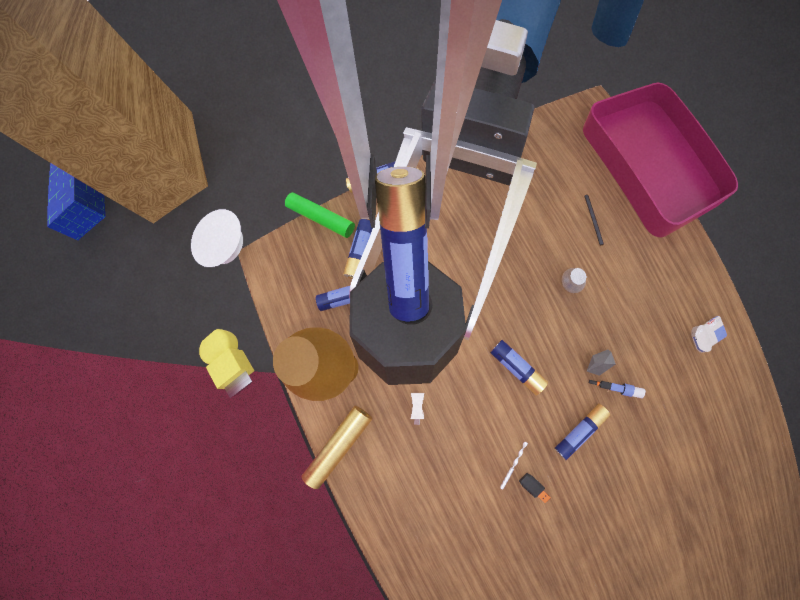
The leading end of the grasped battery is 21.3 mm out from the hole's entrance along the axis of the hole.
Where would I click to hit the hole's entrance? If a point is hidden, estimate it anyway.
(411,304)
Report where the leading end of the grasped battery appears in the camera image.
(409,308)
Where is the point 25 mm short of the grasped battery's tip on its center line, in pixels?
(406,263)
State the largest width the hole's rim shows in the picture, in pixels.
38
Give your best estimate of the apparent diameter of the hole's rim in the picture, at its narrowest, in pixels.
34
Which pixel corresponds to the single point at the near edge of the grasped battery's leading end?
(408,321)
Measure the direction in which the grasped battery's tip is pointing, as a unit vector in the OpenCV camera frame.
[0.07, 0.75, 0.66]
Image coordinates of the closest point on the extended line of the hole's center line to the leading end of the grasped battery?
(411,285)
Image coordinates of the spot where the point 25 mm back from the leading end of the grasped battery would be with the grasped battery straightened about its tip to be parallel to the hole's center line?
(409,282)
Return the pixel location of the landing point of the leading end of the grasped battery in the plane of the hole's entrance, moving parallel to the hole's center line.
(409,325)
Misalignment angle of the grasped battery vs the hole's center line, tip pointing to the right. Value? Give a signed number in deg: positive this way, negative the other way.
3
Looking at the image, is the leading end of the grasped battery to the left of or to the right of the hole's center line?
left
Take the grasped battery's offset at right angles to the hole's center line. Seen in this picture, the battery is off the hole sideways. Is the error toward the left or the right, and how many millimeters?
Toward the left, 0.9 mm
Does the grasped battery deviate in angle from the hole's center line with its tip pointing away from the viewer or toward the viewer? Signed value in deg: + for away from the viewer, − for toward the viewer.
-24
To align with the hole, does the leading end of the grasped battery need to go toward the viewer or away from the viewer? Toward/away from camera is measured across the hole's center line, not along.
away
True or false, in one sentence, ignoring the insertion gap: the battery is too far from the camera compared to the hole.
False, it is not too far from the camera.
